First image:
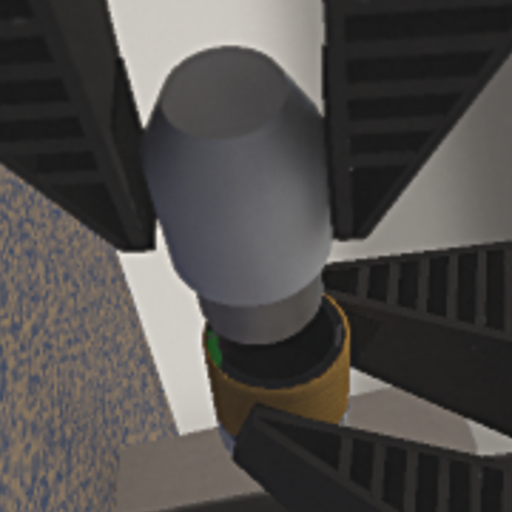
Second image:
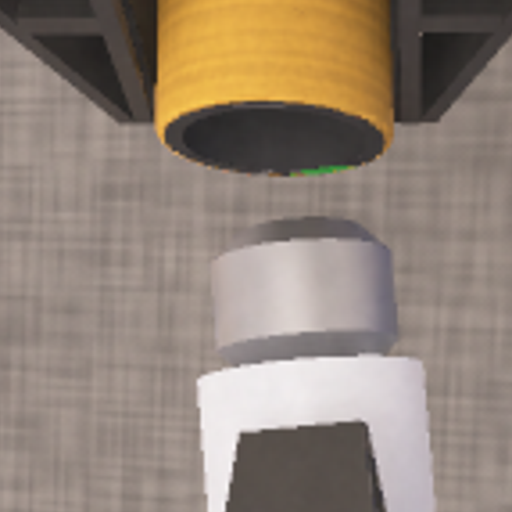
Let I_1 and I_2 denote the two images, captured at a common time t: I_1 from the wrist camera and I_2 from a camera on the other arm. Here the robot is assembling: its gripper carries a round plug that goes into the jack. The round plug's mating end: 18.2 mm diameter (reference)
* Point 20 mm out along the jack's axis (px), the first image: (266, 236)
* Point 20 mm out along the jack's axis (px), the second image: (274, 342)
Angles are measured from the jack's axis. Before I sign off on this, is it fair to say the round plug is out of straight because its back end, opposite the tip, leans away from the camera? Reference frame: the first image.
No
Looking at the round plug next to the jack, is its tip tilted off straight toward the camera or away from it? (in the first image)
Its tip is tilted off away from the camera.
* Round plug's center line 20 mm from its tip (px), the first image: (244, 206)
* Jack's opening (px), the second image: (275, 141)
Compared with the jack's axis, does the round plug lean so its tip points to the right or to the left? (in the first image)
Right
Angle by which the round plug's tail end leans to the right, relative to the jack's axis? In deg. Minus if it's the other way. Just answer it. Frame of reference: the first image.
-2.7
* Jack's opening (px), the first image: (275, 333)
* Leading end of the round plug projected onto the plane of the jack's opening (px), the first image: (266, 344)
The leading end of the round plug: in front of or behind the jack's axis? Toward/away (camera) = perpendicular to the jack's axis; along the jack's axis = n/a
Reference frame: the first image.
In front
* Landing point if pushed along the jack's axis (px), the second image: (299, 145)
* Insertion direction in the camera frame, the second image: [0.00, -1.00, 0.04]
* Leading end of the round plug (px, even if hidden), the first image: (262, 304)
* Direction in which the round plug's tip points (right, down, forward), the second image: [-0.08, -1.00, 0.01]
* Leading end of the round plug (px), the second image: (299, 233)
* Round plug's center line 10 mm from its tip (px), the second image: (307, 333)
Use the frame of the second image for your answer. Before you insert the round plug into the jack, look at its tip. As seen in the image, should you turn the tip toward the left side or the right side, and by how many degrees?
The right side, 5.1 degrees
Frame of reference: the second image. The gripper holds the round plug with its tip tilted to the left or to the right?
The tip is tilted to the left.
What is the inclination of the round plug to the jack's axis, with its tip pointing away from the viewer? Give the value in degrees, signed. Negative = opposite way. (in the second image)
-1.3
